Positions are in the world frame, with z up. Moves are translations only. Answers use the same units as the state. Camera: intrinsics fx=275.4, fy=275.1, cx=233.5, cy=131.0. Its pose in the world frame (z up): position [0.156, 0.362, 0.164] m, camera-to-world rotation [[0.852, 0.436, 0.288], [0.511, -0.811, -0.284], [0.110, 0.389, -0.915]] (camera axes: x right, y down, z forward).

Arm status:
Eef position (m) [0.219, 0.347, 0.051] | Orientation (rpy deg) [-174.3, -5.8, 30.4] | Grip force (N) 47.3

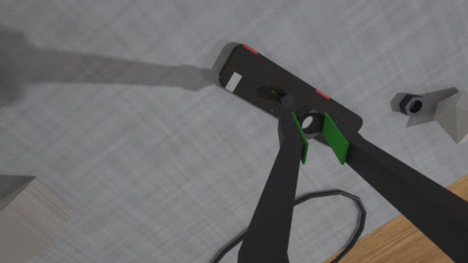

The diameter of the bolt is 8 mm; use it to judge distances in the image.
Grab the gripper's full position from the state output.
[0.219, 0.347, 0.051]

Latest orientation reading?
[-174.3, -5.8, 30.4]

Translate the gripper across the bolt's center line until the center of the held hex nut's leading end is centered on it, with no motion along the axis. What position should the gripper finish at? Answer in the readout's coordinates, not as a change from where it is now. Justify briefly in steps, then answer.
Now at [0.219, 0.347, 0.051]
Move by [0.001, 0.001, 0.000]
x: 0.219 + 0.001 = 0.220
y: 0.347 + 0.001 = 0.348
z: 0.051 + 0.000 = 0.051
Final answer: [0.220, 0.348, 0.051]
